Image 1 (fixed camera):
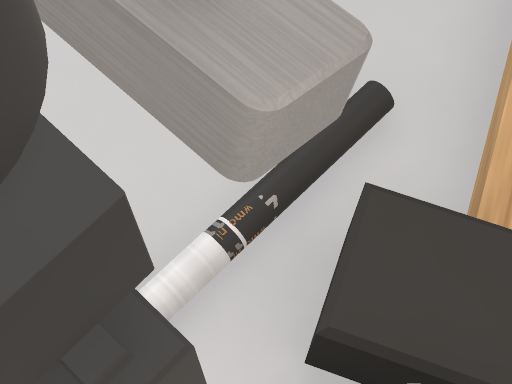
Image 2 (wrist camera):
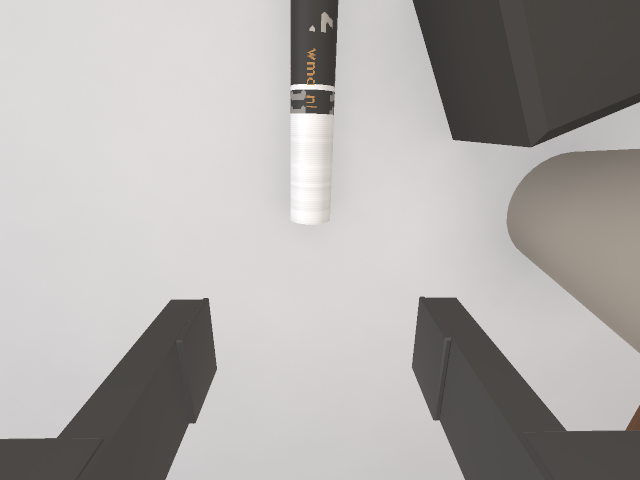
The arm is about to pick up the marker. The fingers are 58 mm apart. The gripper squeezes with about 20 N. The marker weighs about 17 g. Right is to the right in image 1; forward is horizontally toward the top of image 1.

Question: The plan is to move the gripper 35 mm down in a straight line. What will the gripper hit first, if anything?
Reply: Nothing
